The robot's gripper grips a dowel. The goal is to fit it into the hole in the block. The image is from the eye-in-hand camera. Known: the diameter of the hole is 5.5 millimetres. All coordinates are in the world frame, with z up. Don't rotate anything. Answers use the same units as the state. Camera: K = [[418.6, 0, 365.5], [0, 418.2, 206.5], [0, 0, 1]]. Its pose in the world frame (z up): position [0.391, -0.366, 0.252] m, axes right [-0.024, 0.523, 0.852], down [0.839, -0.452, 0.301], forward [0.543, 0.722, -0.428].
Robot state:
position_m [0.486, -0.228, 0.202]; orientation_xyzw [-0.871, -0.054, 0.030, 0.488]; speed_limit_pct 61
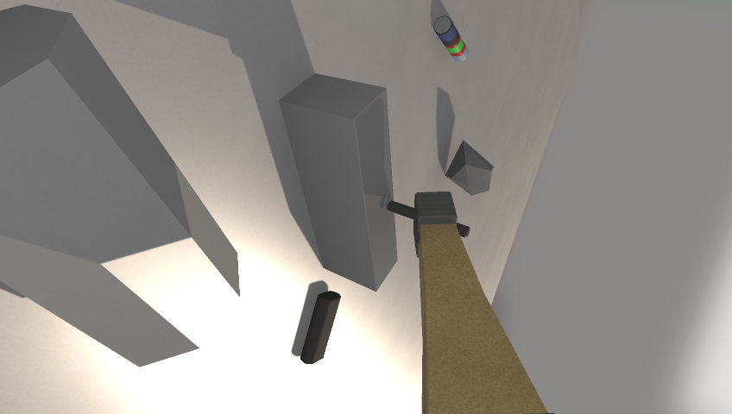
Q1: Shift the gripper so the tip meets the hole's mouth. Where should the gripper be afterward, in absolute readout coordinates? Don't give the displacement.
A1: [0.481, -0.233, 0.202]

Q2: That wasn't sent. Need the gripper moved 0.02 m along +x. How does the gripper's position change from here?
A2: [0.020, 0.000, 0.000]
